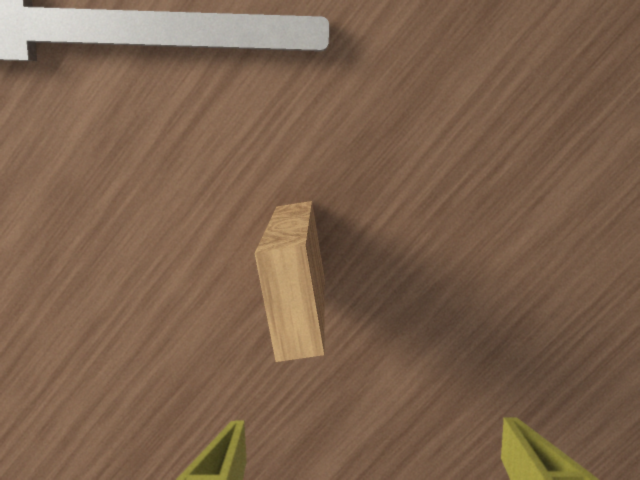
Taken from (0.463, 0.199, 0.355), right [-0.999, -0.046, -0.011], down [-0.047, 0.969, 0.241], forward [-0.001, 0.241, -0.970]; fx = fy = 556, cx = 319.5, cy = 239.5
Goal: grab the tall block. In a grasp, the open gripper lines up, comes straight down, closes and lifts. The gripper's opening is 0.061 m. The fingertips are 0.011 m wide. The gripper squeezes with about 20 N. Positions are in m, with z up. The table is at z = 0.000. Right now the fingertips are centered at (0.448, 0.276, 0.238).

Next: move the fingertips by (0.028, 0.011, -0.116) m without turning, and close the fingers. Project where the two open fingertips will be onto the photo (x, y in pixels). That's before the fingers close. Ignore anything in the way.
(219, 306) and (356, 304)

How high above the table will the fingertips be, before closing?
0.122 m

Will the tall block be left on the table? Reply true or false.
true

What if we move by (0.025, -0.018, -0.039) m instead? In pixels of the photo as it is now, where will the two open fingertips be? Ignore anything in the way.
(182, 307) and (387, 304)

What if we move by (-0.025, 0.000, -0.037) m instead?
(345, 372) and (548, 370)
